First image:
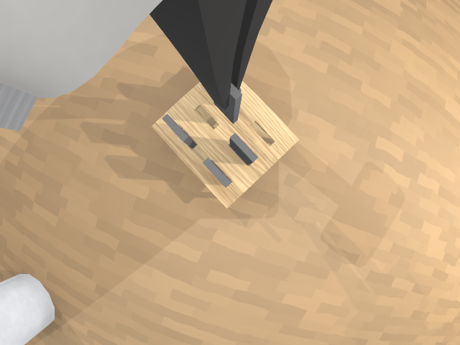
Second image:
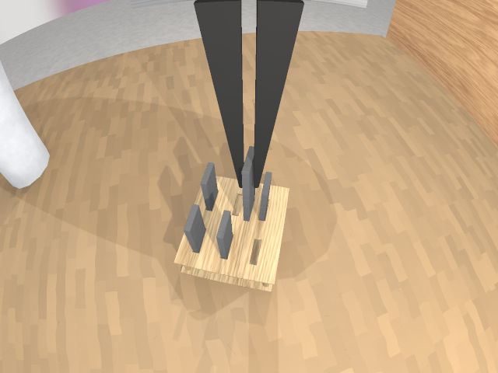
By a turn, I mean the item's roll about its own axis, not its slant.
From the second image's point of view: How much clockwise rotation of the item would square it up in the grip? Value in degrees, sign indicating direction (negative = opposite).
-13
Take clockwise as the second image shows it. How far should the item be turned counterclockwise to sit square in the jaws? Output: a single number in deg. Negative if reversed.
13
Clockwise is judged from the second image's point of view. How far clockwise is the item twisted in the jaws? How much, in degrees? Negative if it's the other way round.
13
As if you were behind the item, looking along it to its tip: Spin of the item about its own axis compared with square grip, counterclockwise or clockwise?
Clockwise
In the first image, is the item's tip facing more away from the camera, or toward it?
Away
